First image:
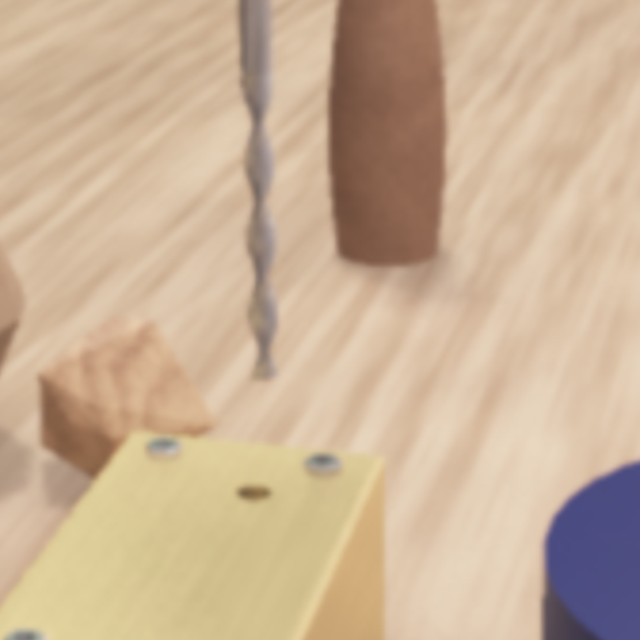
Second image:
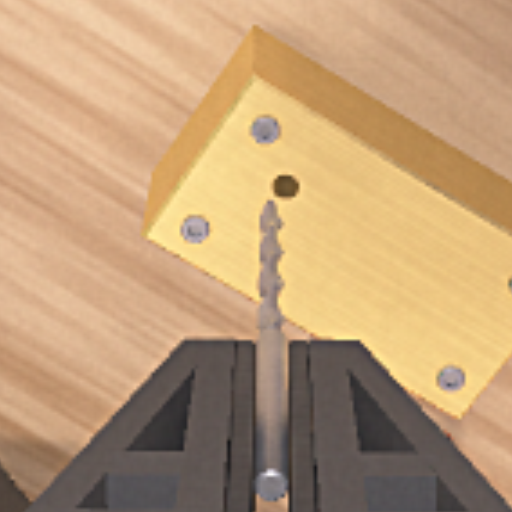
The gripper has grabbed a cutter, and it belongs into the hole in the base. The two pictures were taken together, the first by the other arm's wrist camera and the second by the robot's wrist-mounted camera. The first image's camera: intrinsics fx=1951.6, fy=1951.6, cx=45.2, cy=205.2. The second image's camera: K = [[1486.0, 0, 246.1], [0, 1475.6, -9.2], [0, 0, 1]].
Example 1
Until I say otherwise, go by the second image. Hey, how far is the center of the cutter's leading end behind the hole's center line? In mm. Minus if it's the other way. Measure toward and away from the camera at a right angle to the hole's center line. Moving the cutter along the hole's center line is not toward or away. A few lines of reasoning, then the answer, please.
The second image: leading end at (272, 210), hole at (285, 186)
The first image: leading end at (264, 377), hole at (253, 492)
Let g be the gap along the axis, d the offset away from the second image's camera, and s the offset to the right in the second image
s ≈ -1.8 mm
In the second image it looks 2.9 mm out along the axis: 0.41 g + 0.91 d + 0.01 s = 2.9
In the first image it looks 11.6 mm out along the axis: 0.9 g - 0.15 d - 0.41 s = 11.6
Solving: g = 11.7 mm, d = -2.1 mm
Answer: -2.1
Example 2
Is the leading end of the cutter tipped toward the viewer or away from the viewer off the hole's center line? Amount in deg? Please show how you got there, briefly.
Leading end at (272, 210)
50 mm back along its center line: (271, 435)
If it were straight, that would be at (274, 434)
The difference has a component of 0.8 px away from the viewer
At about 9.06 px/mm, that's 0.8 / 9.06 = 0.1 mm
Its back end leans asin(0.1 / 50) = 0° that way
Answer: 0°
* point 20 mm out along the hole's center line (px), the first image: (249, 310)
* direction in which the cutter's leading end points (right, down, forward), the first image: [0.06, 0.96, 0.29]
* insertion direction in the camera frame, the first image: [0.05, 0.95, 0.30]
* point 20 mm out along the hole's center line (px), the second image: (287, 254)
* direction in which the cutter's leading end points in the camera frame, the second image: [0.02, -0.29, 0.96]
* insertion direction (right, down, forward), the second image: [0.01, -0.29, 0.96]
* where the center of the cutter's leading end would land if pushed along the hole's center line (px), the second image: (271, 173)
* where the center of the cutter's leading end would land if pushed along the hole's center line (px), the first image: (266, 482)
